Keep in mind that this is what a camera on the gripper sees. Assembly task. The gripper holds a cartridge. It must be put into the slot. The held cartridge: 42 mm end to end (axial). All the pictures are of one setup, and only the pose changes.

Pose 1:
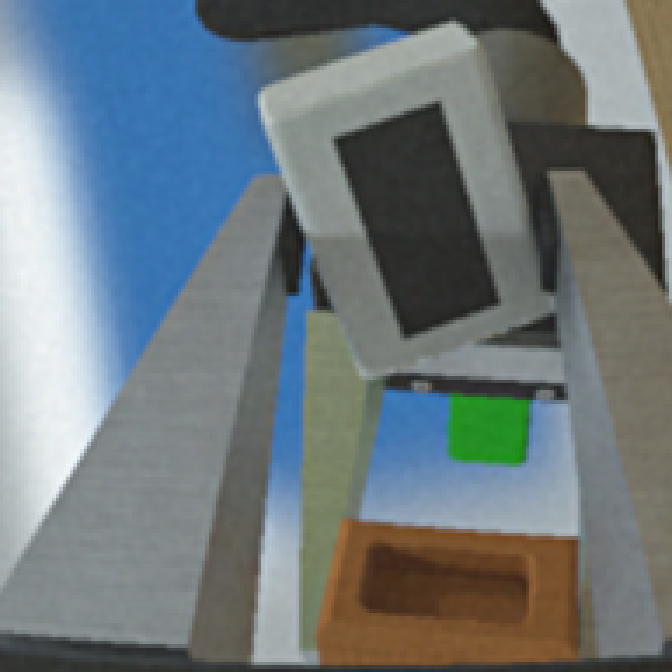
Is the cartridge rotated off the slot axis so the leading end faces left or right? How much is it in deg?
16° right
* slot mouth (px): (447, 581)
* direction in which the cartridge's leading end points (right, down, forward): [0.27, 0.87, 0.41]

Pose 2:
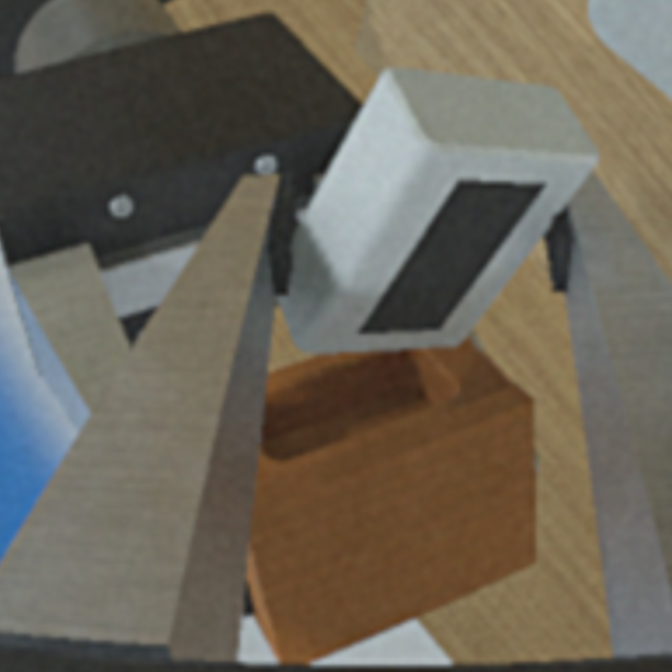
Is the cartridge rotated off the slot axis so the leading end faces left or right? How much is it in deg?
28° left
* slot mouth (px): (347, 396)
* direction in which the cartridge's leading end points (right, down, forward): [-0.44, 0.69, 0.58]

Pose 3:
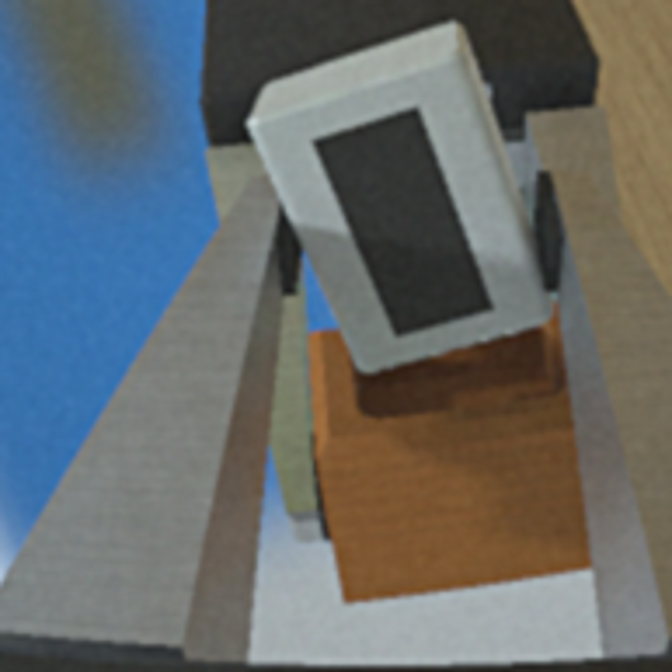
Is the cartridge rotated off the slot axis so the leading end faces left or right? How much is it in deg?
16° right
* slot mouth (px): (457, 367)
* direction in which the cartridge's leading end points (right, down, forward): [0.33, 0.86, 0.39]

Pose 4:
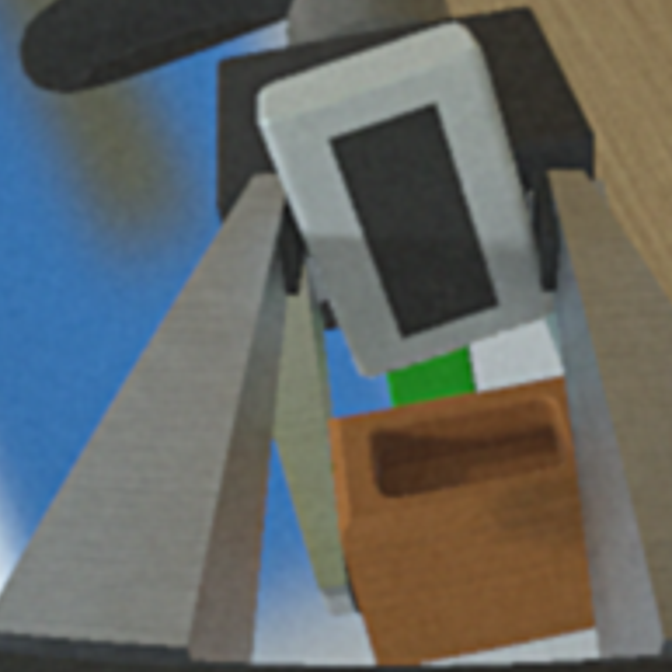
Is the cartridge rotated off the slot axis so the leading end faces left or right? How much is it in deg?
9° right
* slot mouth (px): (468, 444)
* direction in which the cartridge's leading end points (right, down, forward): [0.28, 0.87, 0.41]
